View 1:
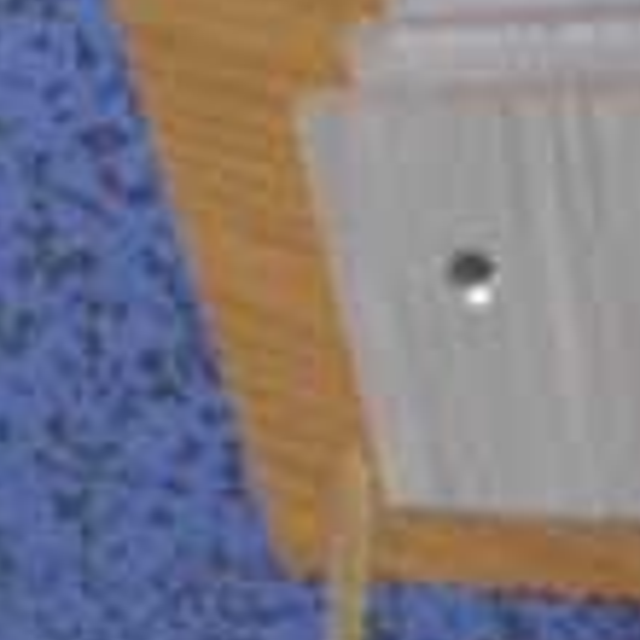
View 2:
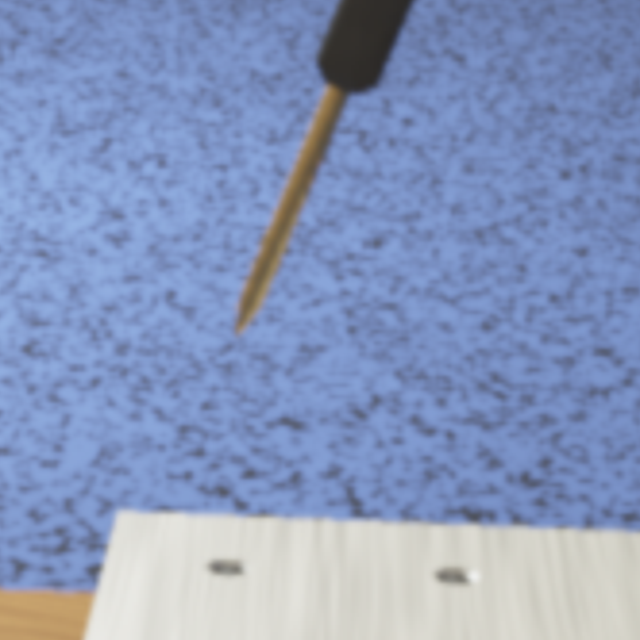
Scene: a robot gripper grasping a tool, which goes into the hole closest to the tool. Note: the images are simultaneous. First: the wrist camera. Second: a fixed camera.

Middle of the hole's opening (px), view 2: (228, 567)
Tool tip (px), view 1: (356, 447)
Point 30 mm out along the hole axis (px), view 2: (232, 360)
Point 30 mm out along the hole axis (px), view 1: (368, 451)
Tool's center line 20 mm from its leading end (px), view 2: (292, 201)
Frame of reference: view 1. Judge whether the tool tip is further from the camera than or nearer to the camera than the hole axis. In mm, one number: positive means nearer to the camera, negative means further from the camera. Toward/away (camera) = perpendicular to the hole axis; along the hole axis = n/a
2.2
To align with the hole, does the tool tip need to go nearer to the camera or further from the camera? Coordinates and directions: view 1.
Further
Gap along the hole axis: 32.6 mm
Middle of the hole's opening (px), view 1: (472, 275)
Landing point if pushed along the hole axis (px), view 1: (471, 255)
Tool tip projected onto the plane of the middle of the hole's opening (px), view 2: (231, 560)
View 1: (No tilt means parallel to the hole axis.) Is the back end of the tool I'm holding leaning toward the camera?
Yes.
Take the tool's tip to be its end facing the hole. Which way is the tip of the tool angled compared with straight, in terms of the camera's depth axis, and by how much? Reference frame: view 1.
Away from the camera, 13.0°
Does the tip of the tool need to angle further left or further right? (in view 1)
Further right
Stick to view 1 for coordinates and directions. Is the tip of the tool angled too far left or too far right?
Too far left
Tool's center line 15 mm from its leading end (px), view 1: (349, 542)
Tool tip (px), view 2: (236, 336)
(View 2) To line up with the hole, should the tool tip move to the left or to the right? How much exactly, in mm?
0.4 mm left
